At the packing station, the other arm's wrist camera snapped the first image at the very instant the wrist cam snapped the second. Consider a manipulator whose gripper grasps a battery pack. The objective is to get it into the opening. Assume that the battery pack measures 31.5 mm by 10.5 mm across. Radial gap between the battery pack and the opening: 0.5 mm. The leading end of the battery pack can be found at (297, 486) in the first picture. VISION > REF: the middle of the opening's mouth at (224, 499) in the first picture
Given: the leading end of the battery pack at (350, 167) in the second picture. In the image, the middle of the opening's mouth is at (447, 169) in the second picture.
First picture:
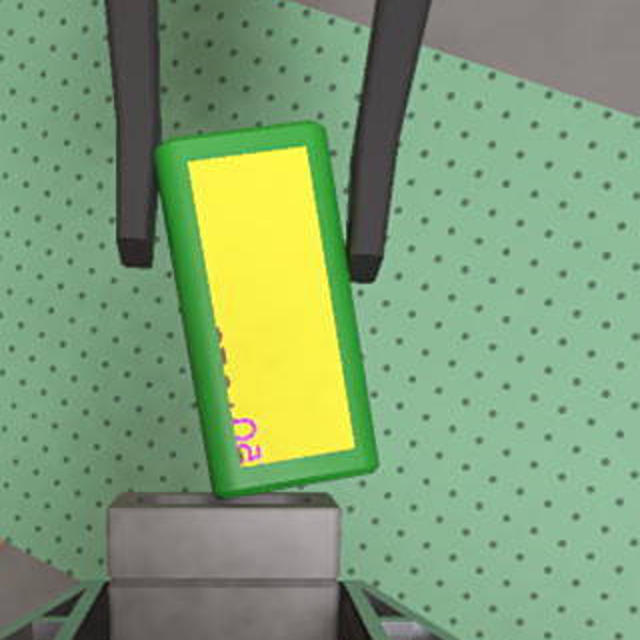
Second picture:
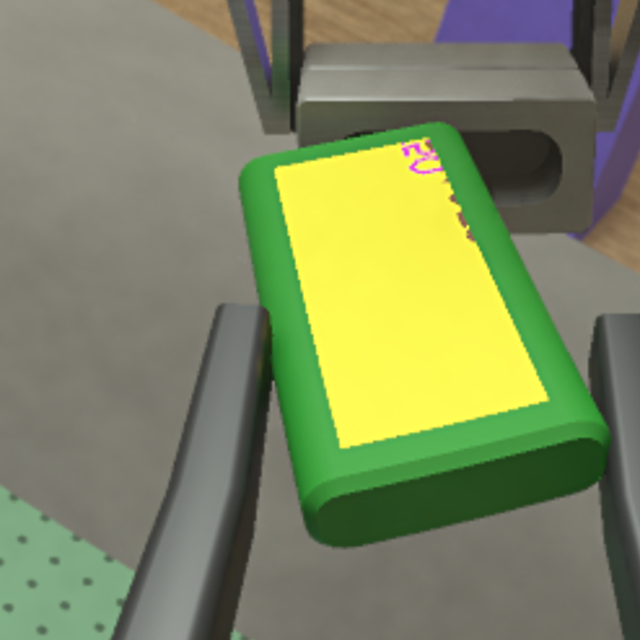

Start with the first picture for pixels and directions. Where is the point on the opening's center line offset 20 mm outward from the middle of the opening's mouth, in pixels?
(223, 390)

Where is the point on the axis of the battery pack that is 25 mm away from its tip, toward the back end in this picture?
(274, 351)

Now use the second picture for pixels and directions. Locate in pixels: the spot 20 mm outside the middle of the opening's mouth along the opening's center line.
(458, 228)

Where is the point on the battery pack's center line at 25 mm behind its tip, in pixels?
(385, 272)

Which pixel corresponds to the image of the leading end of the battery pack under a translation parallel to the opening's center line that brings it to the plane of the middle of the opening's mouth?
(350, 159)

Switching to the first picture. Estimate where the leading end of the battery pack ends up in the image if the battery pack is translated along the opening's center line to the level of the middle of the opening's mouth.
(296, 500)

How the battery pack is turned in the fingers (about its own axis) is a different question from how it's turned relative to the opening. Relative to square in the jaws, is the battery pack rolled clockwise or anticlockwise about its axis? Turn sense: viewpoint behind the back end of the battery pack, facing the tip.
anticlockwise

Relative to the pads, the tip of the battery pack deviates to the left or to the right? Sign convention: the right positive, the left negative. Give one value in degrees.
13.7

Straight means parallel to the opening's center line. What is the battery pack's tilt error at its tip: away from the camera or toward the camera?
The tip is off by 9.1° toward the camera.

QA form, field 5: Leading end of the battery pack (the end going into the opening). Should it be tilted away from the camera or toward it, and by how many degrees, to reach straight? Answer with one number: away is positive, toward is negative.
9.1°

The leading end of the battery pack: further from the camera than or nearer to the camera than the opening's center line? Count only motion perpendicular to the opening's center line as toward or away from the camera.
nearer

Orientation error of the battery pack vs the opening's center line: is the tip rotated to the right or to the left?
right

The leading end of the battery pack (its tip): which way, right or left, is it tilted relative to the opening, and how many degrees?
Right, 10.2°

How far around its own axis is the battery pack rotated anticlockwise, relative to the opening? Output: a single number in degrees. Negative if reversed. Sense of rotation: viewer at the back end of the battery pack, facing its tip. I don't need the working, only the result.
7.8

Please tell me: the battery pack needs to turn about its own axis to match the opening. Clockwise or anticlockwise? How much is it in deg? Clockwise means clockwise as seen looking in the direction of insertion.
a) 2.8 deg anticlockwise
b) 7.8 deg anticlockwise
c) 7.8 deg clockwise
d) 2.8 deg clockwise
c
